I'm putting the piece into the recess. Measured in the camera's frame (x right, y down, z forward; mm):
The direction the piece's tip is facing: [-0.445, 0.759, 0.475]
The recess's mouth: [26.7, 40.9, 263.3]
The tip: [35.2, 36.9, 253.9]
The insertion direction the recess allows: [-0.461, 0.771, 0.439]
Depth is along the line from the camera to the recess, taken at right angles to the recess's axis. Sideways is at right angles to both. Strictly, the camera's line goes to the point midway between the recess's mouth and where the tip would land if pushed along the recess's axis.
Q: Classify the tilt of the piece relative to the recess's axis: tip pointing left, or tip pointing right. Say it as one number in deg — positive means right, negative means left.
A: 0

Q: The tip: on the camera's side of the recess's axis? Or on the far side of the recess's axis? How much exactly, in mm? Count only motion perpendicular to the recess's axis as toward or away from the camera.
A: camera's side, 3.9 mm

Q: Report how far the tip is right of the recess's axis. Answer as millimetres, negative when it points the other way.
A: 6.1

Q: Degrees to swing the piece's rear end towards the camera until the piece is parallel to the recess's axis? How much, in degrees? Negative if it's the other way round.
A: -2
